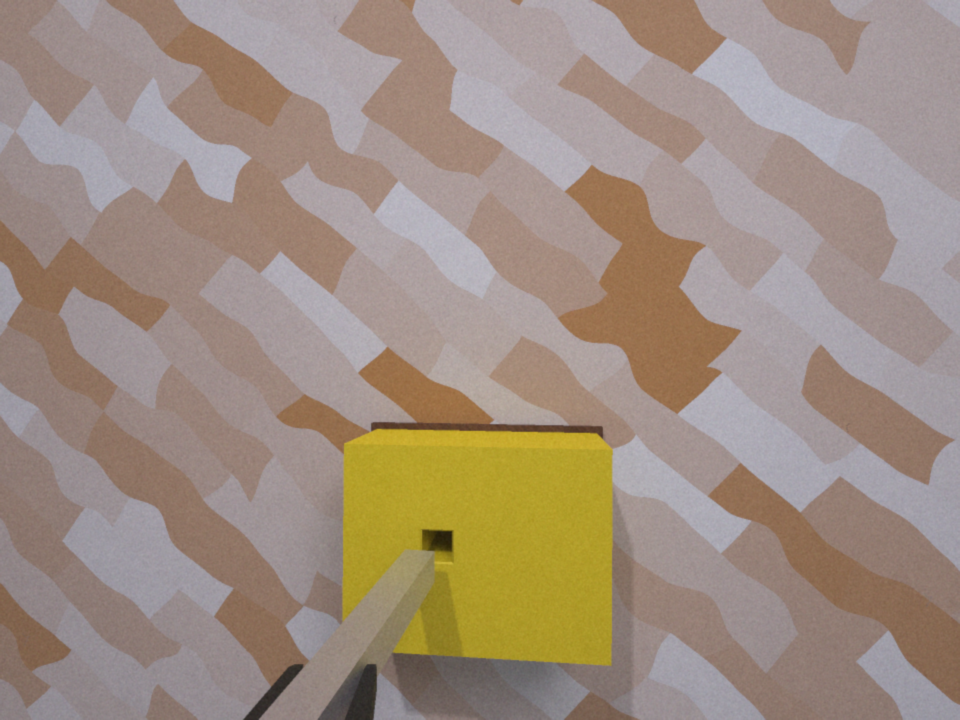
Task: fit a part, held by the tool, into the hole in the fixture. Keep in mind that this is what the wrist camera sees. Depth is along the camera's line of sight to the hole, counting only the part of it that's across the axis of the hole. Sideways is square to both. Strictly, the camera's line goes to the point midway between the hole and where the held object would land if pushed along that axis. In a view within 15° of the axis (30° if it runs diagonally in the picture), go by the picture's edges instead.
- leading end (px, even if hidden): (420, 564)
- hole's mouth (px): (436, 546)
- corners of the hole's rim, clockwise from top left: (421, 530), (452, 531), (452, 562), (421, 561)
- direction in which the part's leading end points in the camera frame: [0.17, 0.00, 0.99]
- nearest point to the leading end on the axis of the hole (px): (432, 555)
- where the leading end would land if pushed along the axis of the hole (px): (425, 555)
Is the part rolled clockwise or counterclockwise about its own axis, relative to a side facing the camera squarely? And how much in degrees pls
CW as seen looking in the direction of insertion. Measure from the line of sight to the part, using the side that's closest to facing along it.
35° counterclockwise
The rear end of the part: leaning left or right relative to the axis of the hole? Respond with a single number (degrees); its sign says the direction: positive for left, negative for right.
4
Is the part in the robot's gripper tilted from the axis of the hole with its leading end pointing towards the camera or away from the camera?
towards
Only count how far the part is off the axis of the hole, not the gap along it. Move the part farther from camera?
No
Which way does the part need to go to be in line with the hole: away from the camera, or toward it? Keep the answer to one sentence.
It needs to go toward the camera.
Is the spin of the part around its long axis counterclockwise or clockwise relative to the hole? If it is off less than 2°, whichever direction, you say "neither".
neither
